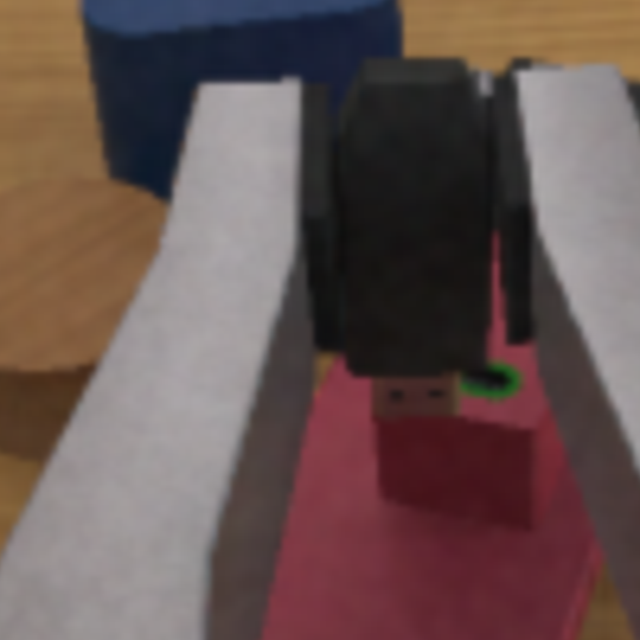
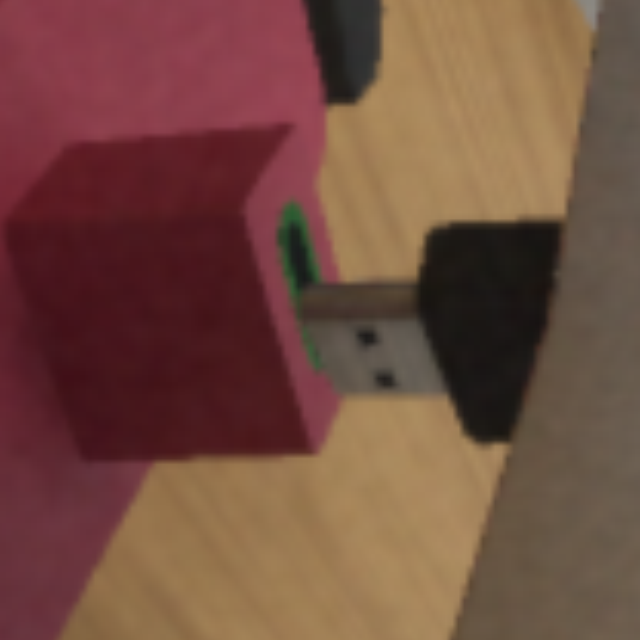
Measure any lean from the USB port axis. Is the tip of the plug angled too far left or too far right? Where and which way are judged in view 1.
Too far left
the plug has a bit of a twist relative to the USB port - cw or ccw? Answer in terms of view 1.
ccw
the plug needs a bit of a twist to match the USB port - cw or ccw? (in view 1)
cw
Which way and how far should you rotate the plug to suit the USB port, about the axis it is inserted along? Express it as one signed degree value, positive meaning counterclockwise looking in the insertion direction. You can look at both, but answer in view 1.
-20°
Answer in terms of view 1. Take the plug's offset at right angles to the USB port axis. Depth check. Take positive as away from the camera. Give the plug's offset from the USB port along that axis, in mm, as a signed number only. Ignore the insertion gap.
-8.1
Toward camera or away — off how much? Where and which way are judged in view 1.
8.1 mm toward the camera.
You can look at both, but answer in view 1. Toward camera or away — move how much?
8.1 mm away from the camera.
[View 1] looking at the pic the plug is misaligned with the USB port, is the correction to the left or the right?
to the right
